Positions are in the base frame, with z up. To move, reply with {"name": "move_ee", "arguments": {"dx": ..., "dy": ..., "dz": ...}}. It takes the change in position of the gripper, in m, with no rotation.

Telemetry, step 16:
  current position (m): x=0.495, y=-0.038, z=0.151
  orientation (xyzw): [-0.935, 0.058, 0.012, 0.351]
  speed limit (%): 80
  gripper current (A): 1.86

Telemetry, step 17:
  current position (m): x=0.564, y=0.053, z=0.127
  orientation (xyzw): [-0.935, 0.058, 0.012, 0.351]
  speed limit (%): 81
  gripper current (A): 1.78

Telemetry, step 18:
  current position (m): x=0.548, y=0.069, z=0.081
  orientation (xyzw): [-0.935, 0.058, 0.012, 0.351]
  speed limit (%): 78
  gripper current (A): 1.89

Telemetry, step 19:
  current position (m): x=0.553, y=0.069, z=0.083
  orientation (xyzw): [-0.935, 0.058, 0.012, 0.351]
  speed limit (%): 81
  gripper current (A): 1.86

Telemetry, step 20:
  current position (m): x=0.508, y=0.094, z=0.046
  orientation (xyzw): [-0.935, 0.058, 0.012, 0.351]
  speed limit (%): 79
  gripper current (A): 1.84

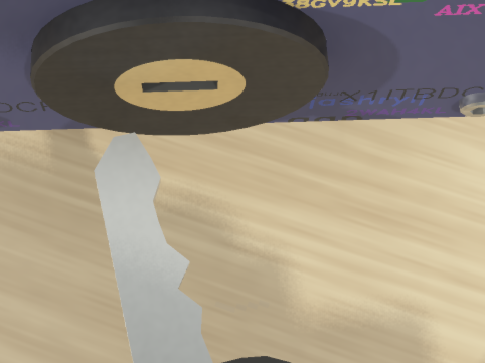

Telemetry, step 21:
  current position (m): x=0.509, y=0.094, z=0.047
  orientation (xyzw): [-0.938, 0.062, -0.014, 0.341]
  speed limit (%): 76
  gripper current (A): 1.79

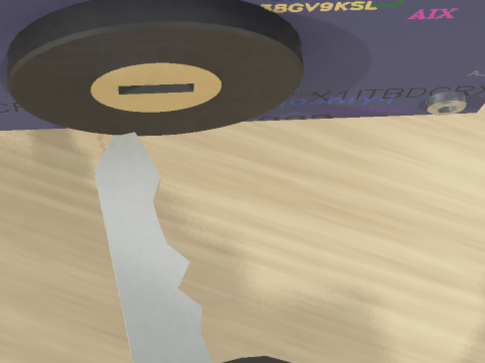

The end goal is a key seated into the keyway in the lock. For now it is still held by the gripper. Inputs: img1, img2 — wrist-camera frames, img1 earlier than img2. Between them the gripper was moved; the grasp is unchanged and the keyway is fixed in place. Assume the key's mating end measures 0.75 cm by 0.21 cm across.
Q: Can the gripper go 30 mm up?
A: {"name": "move_ee", "arguments": {"dx": 0.000, "dy": 0.000, "dz": 0.030}}

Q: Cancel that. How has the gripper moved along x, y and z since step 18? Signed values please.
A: x=-0.039, y=0.025, z=-0.034

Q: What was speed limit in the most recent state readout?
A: 76%
